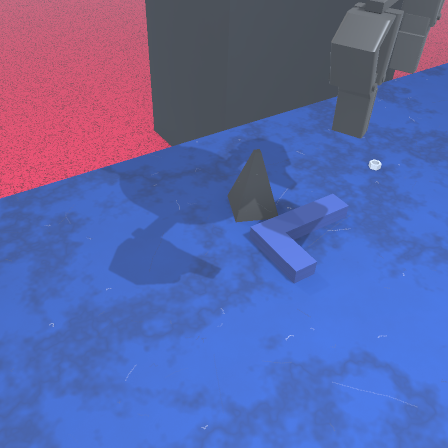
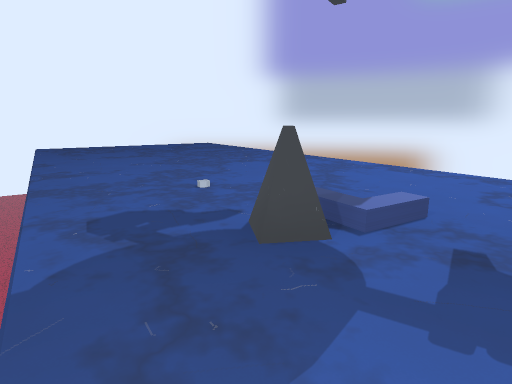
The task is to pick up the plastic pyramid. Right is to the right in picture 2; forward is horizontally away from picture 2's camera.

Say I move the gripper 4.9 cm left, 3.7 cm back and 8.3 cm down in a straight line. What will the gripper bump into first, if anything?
Nothing
